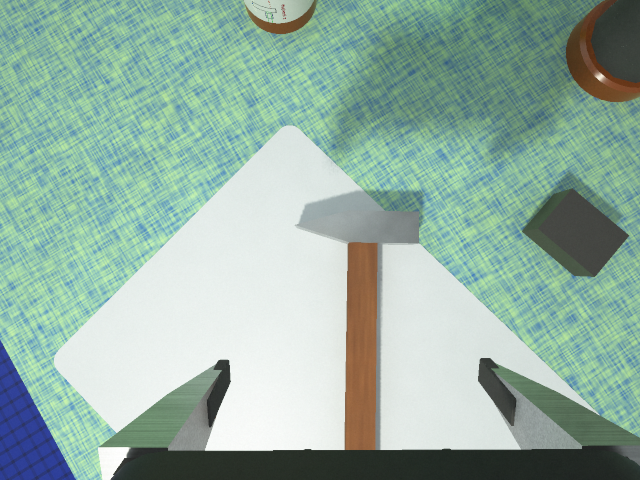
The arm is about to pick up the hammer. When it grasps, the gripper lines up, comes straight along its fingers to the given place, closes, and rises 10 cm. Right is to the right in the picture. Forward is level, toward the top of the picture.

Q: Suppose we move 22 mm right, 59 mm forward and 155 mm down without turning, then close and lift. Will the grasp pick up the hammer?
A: Yes.

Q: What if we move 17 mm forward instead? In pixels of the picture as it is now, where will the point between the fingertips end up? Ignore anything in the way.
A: (353, 330)

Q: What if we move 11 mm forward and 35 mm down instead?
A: (348, 330)

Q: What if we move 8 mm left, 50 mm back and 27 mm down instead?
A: (333, 457)

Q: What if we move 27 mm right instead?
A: (416, 370)
